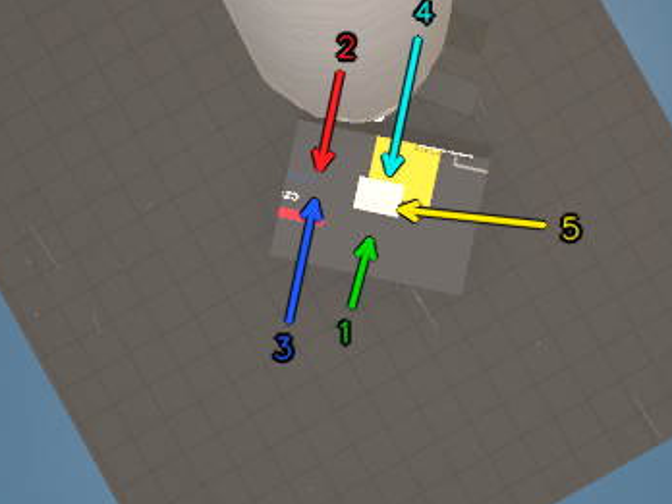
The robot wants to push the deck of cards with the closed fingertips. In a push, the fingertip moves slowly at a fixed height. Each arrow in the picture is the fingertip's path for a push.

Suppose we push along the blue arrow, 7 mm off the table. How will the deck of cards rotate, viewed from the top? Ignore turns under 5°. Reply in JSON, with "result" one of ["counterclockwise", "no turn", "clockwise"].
{"result": "clockwise"}
